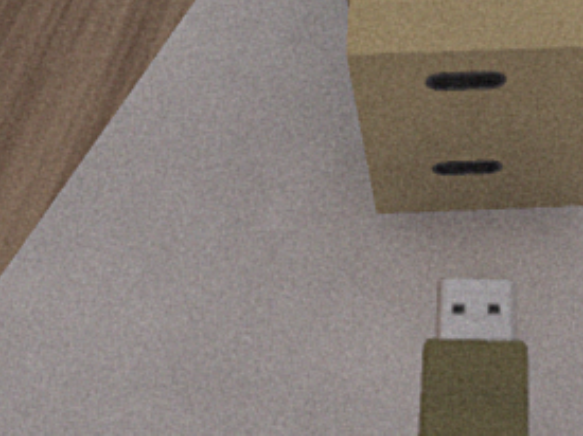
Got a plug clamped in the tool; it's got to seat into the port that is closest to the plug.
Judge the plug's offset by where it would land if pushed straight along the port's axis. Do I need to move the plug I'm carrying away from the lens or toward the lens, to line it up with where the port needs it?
I need to move it away from the lens.

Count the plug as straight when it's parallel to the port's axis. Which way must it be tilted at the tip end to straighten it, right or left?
left
